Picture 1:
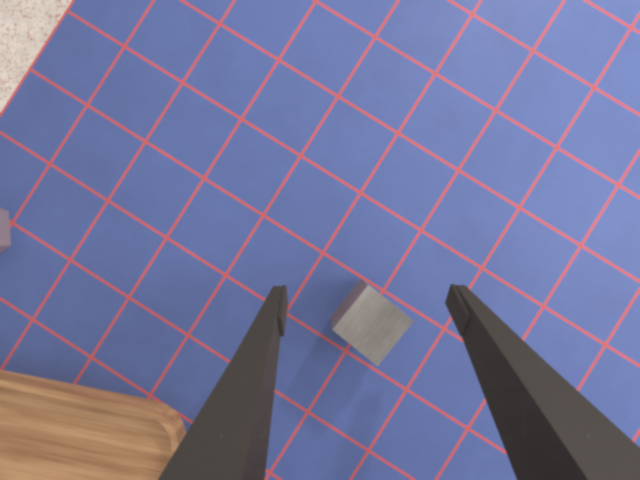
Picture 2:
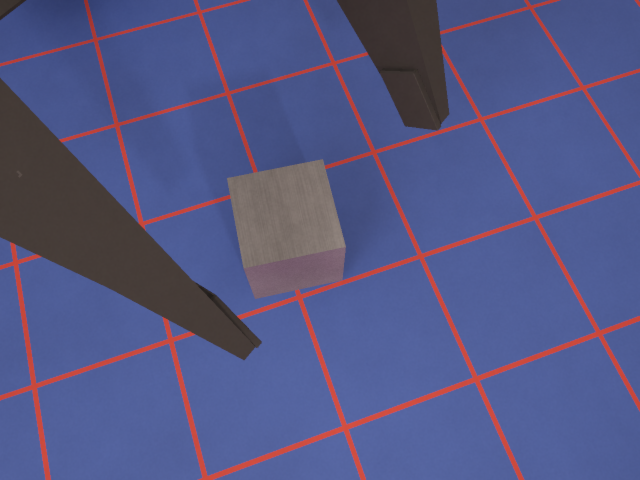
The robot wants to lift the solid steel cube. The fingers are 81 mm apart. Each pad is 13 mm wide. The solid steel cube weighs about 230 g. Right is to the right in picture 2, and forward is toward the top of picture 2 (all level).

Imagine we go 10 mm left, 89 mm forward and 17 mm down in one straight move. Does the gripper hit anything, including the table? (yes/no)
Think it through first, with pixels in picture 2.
Path of the gripper's tip: [341, 223] to [309, 27]
Height above the table: 40 mm to 22 mm
After 34 mm, a finger hits the solid steel cube at [236, 225].
Answer: yes
